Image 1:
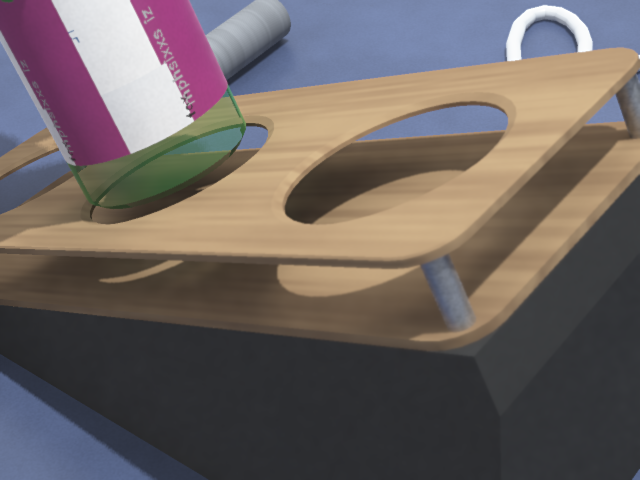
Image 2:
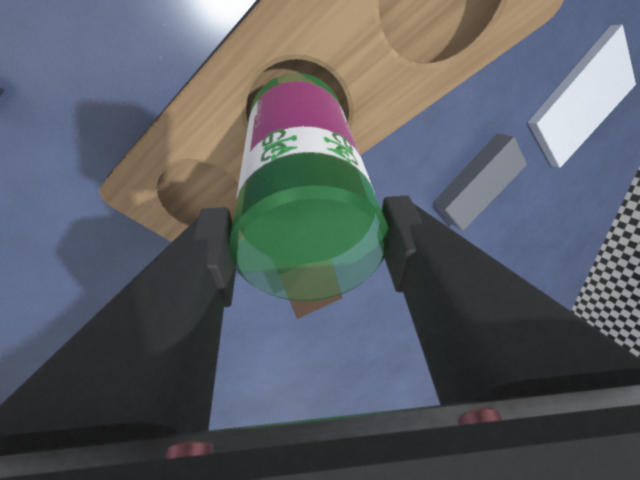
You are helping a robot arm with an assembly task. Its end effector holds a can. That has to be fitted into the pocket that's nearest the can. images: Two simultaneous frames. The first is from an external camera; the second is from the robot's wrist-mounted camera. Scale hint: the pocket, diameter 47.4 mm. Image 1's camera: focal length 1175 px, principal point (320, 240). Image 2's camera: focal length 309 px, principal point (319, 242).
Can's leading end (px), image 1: (169, 166)
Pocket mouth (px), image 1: (176, 167)
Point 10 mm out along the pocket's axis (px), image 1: (158, 131)
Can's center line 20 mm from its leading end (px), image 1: (132, 93)
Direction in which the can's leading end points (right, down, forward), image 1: [0.38, 0.83, 0.41]
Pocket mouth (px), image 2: (298, 117)
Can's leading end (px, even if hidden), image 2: (296, 121)
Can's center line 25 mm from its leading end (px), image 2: (299, 147)
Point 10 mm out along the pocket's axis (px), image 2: (298, 127)
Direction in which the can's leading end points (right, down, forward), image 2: [-0.10, -0.69, 0.72]
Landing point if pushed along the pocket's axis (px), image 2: (296, 120)
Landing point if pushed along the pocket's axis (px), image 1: (171, 169)
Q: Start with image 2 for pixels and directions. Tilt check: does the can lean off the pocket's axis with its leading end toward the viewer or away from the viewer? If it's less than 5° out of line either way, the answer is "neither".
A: neither
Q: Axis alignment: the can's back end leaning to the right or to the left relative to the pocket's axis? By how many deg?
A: Right, 2°
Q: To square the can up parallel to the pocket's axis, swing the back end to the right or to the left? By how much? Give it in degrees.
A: Left, 2°
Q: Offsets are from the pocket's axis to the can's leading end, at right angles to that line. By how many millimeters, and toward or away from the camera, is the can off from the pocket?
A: 1 mm away from the camera.
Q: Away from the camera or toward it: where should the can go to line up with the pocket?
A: Toward it
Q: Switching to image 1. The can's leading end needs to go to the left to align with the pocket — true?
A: No
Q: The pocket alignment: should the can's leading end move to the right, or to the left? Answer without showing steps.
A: Right
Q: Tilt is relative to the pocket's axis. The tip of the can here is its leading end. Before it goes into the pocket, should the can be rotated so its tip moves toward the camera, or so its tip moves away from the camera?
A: It should be rotated so its tip moves toward the camera.
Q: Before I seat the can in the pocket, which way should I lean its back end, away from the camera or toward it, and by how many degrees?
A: Away from the camera, by 2 degrees.
